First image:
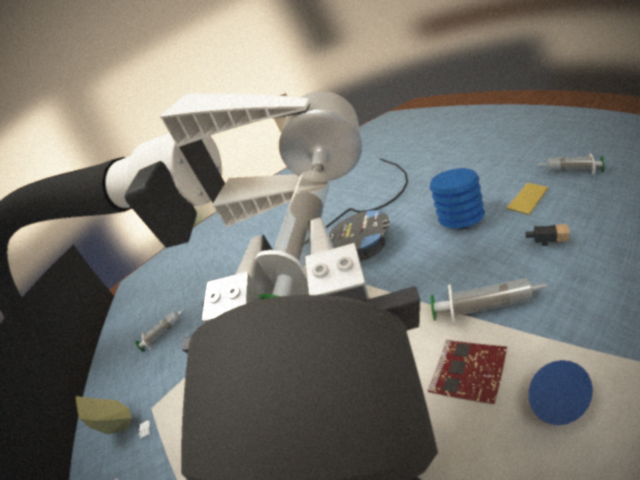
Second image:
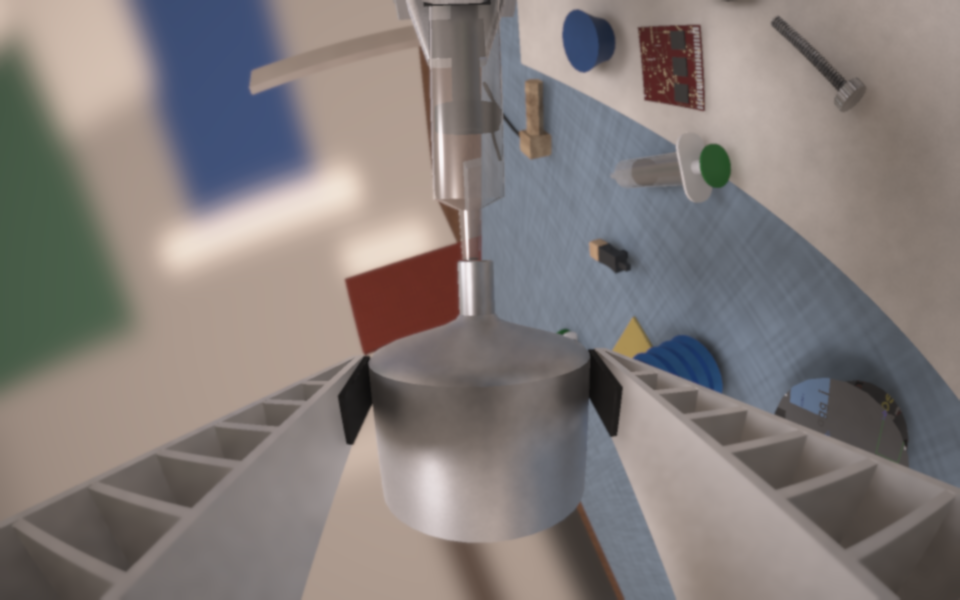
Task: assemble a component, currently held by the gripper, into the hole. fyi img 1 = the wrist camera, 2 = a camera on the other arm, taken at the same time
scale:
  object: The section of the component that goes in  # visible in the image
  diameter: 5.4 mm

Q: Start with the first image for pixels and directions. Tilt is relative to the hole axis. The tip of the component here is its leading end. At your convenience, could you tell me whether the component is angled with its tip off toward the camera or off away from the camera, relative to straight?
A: Toward
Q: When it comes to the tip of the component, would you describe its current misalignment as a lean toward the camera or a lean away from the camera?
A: Toward
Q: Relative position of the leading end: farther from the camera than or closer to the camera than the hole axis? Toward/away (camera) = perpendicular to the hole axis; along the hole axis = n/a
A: closer
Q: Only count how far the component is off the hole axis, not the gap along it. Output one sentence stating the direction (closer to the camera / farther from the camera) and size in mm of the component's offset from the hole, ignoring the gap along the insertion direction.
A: The component is 1.1 mm closer to the camera.
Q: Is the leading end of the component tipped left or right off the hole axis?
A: right
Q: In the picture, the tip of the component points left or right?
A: right
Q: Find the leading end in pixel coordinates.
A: (318, 167)
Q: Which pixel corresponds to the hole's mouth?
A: (319, 168)
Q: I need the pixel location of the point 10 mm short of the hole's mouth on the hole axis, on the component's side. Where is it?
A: (318, 178)
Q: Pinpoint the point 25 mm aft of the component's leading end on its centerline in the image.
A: (310, 194)
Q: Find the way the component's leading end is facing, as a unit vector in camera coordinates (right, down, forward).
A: [0.18, -0.76, 0.62]
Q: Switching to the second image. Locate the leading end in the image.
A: (471, 258)
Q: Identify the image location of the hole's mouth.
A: (475, 260)
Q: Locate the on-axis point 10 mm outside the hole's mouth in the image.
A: (474, 221)
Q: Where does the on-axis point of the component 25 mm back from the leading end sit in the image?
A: (468, 160)
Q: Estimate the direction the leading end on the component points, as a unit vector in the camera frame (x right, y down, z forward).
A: [0.03, 0.97, 0.25]
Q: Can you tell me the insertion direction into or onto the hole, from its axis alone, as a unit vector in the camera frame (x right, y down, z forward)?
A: [0.03, 0.99, 0.09]
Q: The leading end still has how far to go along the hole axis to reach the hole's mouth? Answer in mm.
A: 0.4 mm
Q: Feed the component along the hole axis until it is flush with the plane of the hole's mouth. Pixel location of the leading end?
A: (471, 260)
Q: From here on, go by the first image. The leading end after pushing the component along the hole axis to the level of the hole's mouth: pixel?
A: (318, 166)
